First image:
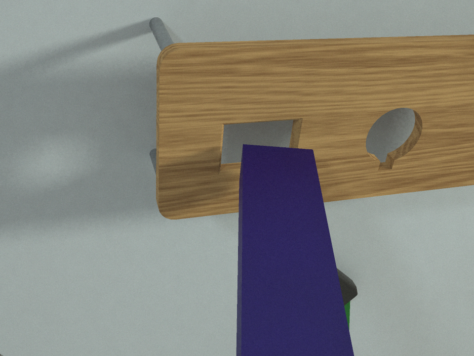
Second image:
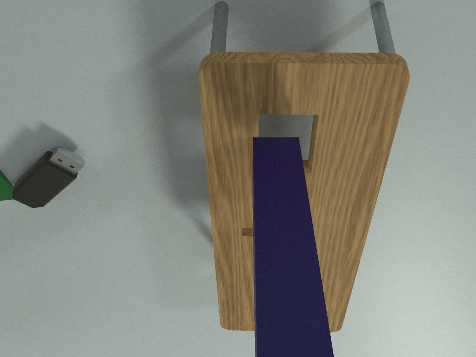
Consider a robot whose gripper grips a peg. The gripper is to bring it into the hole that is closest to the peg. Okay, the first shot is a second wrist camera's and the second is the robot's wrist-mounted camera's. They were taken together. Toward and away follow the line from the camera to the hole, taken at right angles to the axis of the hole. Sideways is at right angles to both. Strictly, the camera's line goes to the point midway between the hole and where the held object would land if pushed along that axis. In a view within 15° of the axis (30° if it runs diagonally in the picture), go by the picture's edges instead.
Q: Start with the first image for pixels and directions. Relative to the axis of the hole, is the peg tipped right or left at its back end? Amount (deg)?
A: Left, 14 degrees
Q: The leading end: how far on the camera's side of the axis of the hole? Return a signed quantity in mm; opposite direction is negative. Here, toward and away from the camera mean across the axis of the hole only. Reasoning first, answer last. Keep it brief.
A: The first image: leading end at [275, 166], hole at [260, 146]
The second image: leading end at [274, 167], hole at [285, 144]
Let g be the gap along the axis, d the offset away from the first image's camera, and s the offset to the right in the first image
s ≈ 1.0 mm
In the first image it looks 8.6 mm out along the axis: 0.6 g + 0.8 d = 8.6
In the second image it looks -3.8 mm across the axis (right is positive): -0.87 d + 0.48 s = -3.8
Solving: g = 7.8 mm, d = 4.9 mm
Answer: -4.9
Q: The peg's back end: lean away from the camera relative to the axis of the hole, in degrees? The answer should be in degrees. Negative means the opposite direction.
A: -11
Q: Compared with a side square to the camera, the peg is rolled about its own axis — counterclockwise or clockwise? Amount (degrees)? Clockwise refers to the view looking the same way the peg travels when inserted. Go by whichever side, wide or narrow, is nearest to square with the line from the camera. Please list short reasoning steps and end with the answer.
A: Across its leading end, its midline runs from [241, 163] to [309, 168]
Square to the camera, that would run from [241, 169] to [310, 163]
So it's rolled about 11° clockwise
Answer: Clockwise, 11 degrees
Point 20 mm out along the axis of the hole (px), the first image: [279, 177]
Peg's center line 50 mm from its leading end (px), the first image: [283, 259]
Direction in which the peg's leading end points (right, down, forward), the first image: [0.01, -0.54, 0.84]
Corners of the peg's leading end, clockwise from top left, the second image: [252, 137], [298, 137], [295, 196], [252, 196]
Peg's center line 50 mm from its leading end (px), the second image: [282, 261]
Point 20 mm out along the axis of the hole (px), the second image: [286, 188]
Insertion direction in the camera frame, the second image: [0.03, -0.77, 0.64]
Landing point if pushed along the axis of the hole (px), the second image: [274, 151]
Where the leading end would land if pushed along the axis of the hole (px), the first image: [268, 154]
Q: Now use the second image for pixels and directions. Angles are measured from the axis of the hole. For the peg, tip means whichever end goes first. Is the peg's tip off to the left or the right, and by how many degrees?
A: The left, 2°
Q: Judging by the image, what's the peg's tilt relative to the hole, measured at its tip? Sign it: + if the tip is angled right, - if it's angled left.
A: -2°
